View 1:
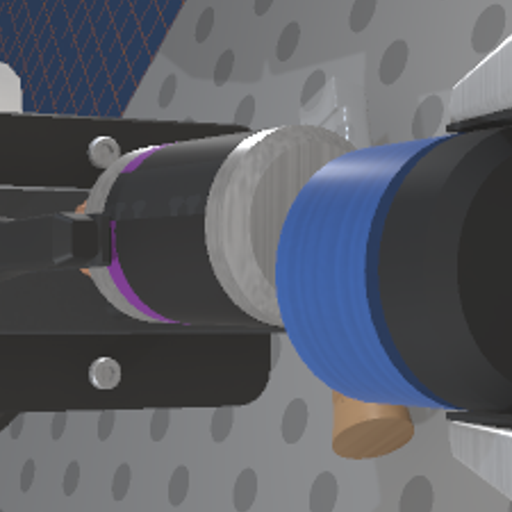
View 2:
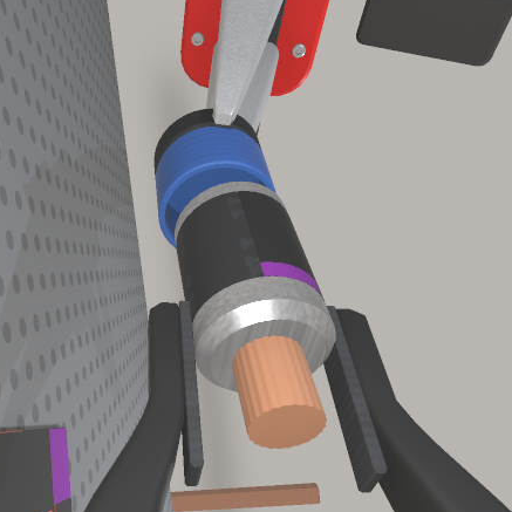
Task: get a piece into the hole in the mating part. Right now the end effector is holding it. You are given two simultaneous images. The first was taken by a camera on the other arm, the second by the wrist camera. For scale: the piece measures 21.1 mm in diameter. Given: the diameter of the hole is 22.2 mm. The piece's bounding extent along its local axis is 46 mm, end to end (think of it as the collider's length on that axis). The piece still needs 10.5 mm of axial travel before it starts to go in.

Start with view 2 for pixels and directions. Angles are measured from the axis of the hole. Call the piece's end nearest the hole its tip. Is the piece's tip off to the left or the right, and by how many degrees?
The left, 2°
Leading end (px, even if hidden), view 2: [228, 224]
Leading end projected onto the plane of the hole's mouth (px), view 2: [221, 192]
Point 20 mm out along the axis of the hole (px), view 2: [230, 278]

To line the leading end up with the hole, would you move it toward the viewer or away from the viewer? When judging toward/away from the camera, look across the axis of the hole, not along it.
Away

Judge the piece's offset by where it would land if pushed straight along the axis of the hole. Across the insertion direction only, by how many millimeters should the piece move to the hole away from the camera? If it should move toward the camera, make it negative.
+5 mm
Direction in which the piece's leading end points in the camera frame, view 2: [-0.03, -0.72, 0.70]
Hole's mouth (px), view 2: [217, 214]
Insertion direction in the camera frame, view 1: [0.45, 0.00, -0.89]
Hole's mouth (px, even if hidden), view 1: [380, 275]
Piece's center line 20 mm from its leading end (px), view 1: [212, 231]
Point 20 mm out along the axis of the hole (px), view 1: [267, 279]
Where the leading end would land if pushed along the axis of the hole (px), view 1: [380, 220]
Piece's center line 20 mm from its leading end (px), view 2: [249, 296]
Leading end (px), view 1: [318, 225]

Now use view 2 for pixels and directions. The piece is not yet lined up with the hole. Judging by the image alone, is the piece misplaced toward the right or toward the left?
Toward the right

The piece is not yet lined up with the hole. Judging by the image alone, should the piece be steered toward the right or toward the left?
Toward the left
